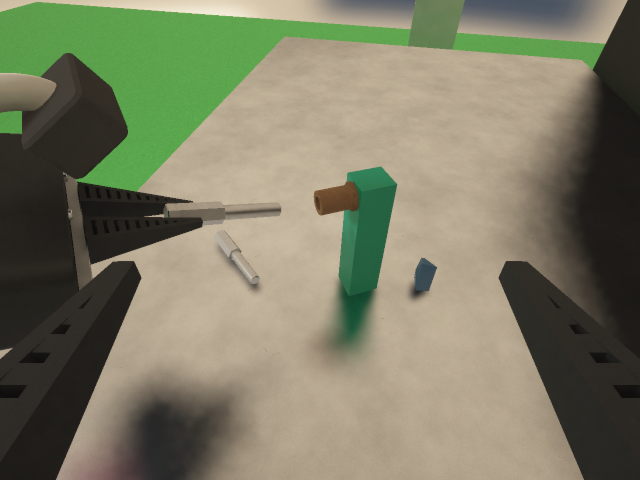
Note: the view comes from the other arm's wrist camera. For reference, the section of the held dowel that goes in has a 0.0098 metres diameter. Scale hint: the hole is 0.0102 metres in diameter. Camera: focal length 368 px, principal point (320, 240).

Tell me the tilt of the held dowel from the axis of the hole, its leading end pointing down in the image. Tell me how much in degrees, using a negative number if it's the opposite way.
7
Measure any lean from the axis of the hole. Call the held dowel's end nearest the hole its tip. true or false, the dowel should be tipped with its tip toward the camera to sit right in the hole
true
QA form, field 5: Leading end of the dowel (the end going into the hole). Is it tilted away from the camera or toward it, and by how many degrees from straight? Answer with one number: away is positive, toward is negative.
18°
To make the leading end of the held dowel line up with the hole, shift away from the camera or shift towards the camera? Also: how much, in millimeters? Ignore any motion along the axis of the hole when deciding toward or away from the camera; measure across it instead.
Can't tell exactly from this view: probably between 5.0 mm towards and 7.0 mm away. I'd look again from closer, or from another side.
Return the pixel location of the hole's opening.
(317, 203)
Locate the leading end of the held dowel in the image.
(279, 209)
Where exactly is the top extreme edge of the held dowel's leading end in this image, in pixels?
(278, 203)
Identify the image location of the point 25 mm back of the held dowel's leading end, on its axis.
(245, 211)
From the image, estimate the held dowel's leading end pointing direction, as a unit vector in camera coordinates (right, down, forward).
[0.82, -0.10, 0.56]
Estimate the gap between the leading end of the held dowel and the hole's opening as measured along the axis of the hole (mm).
28.4
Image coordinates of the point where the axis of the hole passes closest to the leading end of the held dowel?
(279, 211)
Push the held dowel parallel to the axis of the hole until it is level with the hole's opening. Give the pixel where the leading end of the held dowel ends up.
(316, 201)
